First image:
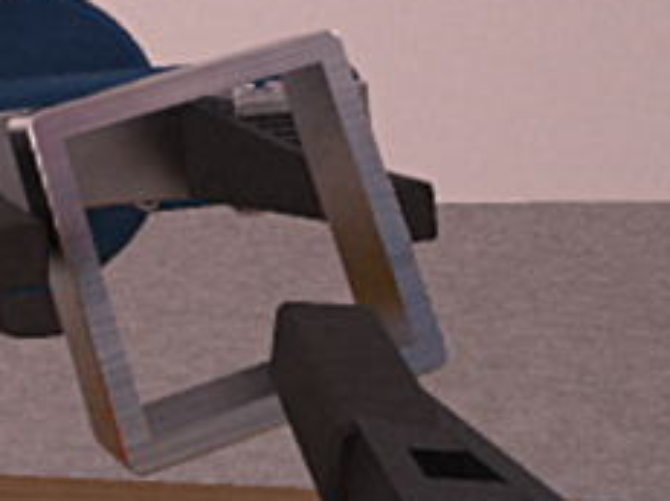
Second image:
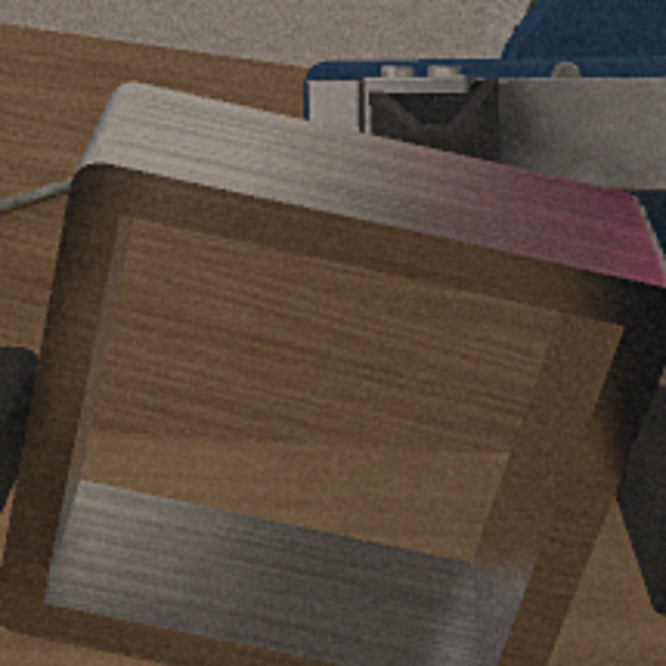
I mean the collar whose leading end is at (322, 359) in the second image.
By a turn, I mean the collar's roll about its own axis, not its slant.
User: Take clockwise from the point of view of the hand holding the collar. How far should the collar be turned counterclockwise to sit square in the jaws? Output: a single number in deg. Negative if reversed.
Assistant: 11
